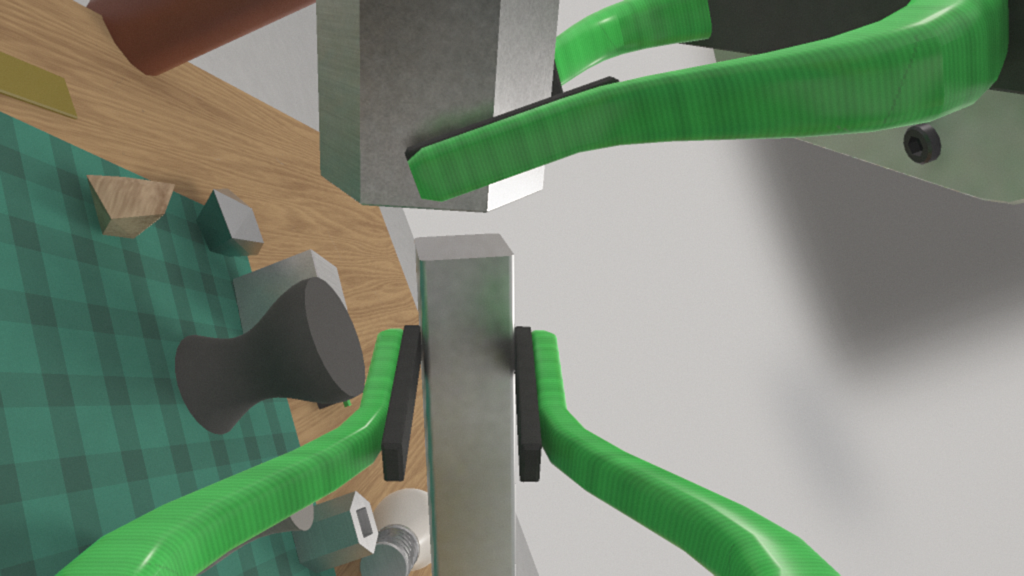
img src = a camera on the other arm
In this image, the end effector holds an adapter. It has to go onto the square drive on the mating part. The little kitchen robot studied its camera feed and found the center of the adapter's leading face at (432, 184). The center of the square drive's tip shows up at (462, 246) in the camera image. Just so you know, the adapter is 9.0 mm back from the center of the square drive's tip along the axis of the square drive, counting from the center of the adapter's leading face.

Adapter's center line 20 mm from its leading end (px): (437, 26)
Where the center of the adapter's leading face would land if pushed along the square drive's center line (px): (434, 248)
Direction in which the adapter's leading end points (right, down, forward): [-0.07, 0.93, 0.36]

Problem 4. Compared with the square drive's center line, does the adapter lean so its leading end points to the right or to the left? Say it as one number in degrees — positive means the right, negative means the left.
-4

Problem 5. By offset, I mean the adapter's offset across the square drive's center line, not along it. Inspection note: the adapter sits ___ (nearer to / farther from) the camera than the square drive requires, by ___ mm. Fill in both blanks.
Nearer to, 0.9 mm

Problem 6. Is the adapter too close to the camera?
Yes.

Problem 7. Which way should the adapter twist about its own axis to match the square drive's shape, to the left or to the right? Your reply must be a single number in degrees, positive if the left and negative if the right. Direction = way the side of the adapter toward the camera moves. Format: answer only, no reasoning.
21

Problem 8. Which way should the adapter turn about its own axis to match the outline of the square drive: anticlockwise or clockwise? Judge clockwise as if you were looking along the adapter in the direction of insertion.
Clockwise

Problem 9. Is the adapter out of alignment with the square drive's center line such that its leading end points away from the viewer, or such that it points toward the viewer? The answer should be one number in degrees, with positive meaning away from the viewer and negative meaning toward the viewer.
4

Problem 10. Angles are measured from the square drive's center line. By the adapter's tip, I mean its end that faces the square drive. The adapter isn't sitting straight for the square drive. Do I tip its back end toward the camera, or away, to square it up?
Away
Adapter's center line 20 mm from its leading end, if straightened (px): (425, 26)
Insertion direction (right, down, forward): [0.01, 0.95, 0.31]
